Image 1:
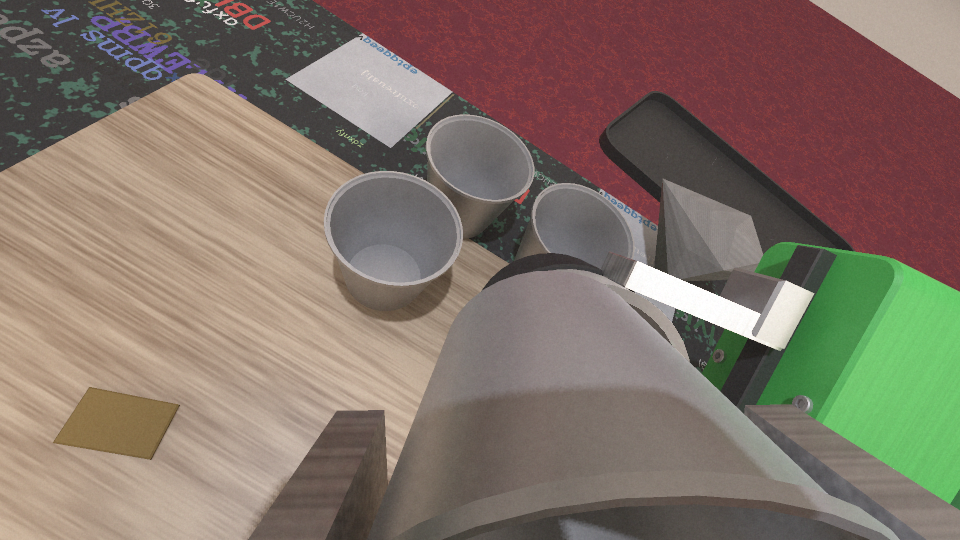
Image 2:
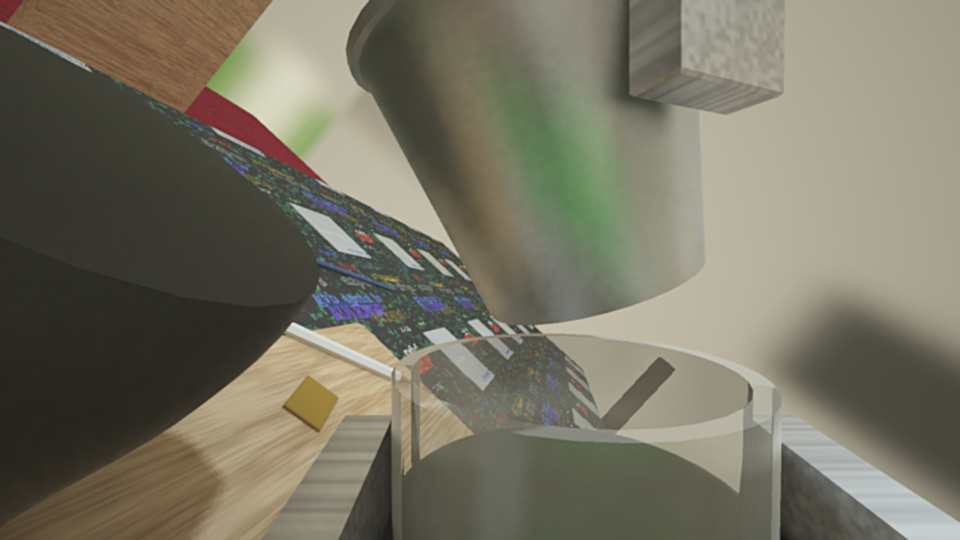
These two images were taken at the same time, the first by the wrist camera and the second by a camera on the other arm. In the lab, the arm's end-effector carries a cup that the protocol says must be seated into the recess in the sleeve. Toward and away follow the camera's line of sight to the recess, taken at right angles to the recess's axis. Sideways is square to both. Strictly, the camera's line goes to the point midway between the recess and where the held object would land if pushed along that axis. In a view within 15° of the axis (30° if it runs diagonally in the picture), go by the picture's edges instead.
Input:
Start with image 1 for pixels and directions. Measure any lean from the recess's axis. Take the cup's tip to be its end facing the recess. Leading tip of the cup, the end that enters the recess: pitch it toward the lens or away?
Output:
Away
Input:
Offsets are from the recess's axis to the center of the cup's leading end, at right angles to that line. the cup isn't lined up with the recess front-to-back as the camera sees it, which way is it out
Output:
forward, toward the camera
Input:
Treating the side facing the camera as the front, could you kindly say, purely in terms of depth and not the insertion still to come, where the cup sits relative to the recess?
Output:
In front of it
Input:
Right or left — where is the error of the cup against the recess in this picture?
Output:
Left
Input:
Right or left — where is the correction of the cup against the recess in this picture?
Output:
Right
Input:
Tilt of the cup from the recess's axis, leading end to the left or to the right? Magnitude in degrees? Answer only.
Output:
right, 9.3°
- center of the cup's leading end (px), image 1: (541, 355)
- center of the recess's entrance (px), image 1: (583, 390)
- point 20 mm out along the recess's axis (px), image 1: (608, 433)
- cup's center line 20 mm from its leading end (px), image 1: (557, 430)
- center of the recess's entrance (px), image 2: (568, 364)
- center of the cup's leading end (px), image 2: (589, 281)
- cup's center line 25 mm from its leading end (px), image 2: (554, 161)
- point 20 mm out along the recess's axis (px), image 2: (568, 240)
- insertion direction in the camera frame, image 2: [0.00, 1.00, 0.02]
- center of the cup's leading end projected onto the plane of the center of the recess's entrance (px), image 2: (589, 342)
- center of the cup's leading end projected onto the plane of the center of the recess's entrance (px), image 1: (533, 337)
